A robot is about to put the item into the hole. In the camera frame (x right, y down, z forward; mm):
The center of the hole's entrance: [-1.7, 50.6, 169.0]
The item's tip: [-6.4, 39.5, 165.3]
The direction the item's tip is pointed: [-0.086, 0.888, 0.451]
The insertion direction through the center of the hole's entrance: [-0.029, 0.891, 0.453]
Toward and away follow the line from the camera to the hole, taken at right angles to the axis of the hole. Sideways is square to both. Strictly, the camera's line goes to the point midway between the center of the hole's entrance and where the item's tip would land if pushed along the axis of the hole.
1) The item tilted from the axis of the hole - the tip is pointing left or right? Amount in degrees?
3° left
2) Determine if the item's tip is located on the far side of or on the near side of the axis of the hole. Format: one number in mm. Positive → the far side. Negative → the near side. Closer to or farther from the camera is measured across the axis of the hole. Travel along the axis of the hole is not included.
2
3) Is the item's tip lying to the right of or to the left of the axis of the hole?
Left
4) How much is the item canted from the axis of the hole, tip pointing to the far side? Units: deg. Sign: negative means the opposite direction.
0
